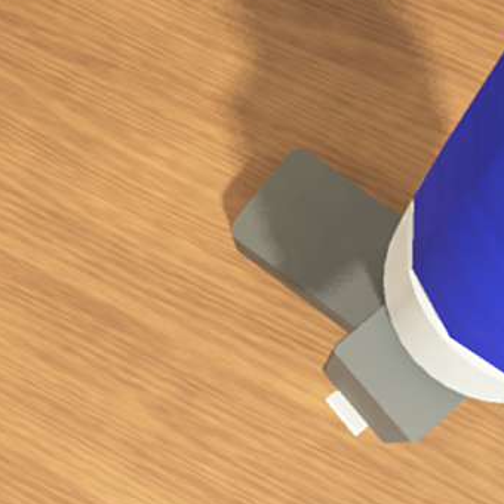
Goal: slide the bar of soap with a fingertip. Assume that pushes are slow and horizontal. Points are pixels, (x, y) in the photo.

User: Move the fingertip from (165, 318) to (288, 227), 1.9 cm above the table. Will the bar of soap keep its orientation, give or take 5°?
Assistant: No

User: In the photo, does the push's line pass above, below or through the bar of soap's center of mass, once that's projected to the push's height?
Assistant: Above it

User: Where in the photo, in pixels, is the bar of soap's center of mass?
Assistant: (332, 245)

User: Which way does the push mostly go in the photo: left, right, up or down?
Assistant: right
